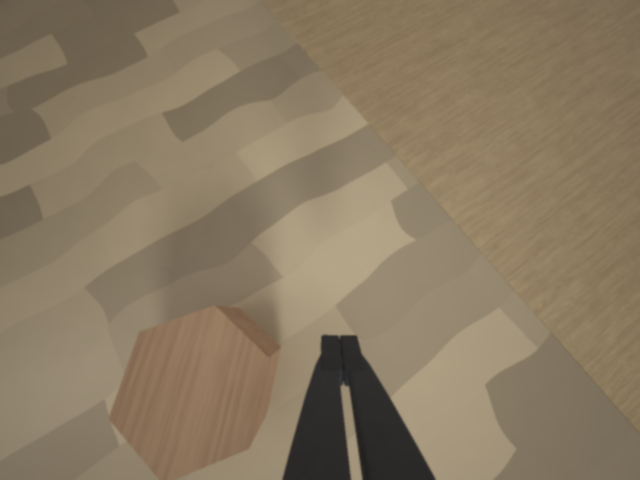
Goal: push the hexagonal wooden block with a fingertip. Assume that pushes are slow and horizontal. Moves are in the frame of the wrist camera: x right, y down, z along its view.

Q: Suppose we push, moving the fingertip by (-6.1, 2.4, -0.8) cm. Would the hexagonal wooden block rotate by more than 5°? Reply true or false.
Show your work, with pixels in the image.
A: The push goes from (339, 341) to (199, 404).
In the image, it goes mostly left.
The center of mass is at (209, 376). Projected to the push's height, it's at (196, 384).
The push's line passes below the center of mass.
Pushing left, below the center of mass, turns it clockwise.
Answer: true
